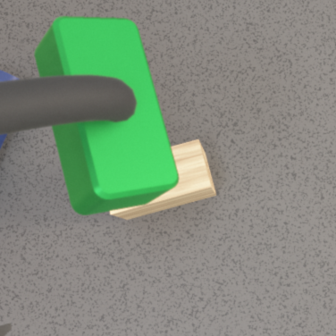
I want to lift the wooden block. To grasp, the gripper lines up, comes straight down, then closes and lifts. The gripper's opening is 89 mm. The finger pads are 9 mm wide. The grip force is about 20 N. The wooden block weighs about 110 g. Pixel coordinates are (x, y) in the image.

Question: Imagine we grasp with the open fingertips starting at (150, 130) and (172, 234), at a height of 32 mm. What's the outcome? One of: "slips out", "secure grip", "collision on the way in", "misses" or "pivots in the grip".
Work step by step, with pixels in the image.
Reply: Way in: clear.
The fingers overlap it by 29 mm from their tips.
Width at the pads: 39 mm
Once gripped, the pads press on it head-on.
Weight: about 110 g
Center of mass: (161, 181), 1 mm horizontally from the middle of where it's gripped
The pads can hold that.
Answer: secure grip
